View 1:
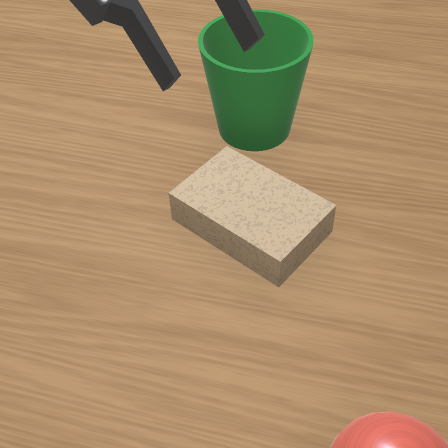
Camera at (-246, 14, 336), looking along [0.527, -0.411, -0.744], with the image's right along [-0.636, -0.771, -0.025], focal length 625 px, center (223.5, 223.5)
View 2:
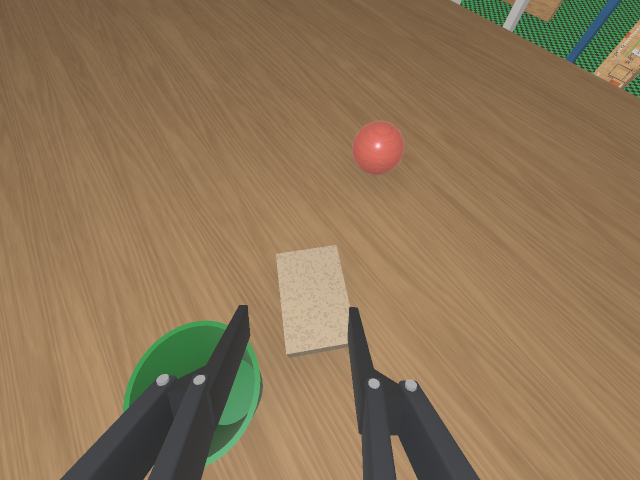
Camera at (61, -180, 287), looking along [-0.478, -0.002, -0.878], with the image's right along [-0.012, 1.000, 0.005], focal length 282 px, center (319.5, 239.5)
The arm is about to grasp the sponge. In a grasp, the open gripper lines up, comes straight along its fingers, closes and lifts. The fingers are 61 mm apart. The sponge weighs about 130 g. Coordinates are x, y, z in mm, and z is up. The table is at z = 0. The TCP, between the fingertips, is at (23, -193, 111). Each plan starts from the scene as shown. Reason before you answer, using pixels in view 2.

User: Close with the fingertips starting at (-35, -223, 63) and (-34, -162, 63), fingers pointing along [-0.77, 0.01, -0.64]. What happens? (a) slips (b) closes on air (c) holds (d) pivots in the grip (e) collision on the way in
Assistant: Open fingertips: (270, 265) and (341, 267)
Their height above the table: 63 mm
Way in: clear.
Between the pads: nothing. They close 35 mm to the side of it.
Answer: b

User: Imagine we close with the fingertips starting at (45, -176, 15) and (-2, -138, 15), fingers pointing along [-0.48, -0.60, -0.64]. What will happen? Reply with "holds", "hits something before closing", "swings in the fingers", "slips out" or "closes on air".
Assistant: Open fingertips: (323, 372) and (363, 318)
Their height above the table: 15 mm
Way in: clear.
The fingers overlap it by 13 mm from their tips.
They meet a corner or a slope.
That's too steep for friction to hold.
Answer: slips out

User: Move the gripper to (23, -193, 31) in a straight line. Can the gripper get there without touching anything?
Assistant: Path of the gripper's tip: (298, 321) to (304, 342)
Height above the table: 111 mm to 31 mm
After 21 mm, a finger hits the cup at (248, 343).
Answer: No.
